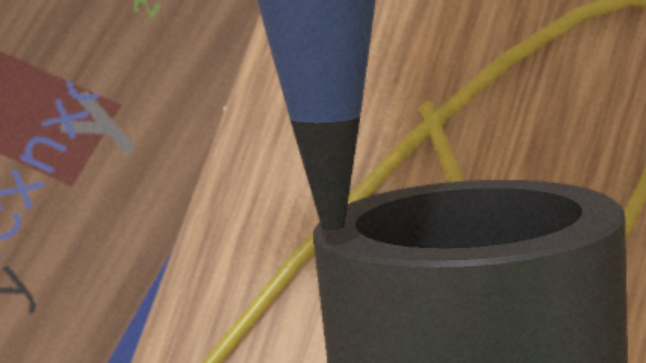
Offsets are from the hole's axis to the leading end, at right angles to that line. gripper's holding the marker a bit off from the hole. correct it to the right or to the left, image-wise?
to the right
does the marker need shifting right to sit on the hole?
yes
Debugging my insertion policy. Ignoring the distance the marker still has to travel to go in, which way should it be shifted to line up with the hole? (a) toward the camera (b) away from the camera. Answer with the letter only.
b
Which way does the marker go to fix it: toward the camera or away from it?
Away from the camera, 6.0 mm.
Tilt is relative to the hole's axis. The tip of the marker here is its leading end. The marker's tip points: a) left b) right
a
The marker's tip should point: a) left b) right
b
